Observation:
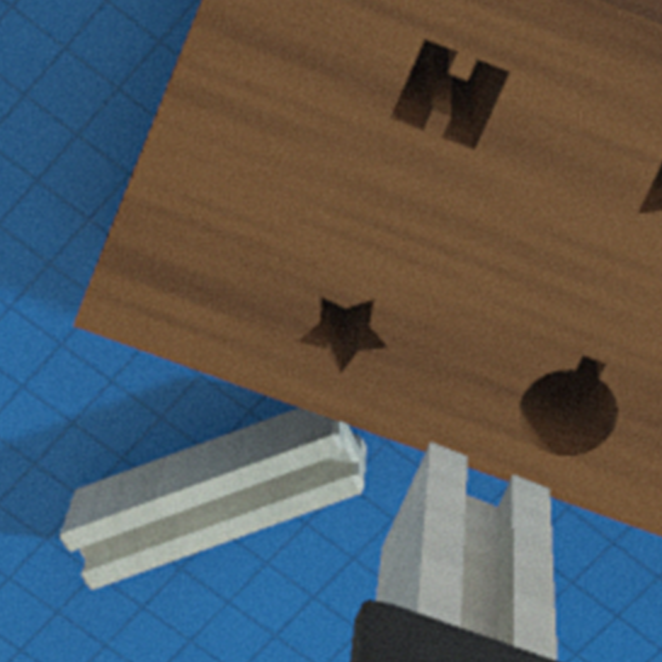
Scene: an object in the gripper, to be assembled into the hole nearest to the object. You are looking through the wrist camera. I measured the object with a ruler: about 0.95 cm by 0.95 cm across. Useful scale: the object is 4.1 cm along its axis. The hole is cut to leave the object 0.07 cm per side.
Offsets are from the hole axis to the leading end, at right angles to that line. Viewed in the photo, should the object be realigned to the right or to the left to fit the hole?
Left

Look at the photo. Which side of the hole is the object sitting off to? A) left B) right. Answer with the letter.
B

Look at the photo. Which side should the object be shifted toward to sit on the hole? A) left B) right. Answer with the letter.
A

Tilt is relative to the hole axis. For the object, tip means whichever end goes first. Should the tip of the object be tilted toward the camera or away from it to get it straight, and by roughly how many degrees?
Toward the camera, 4°

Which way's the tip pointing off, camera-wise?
Away from the camera.

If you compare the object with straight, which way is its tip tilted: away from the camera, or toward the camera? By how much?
Away from the camera, 4 degrees
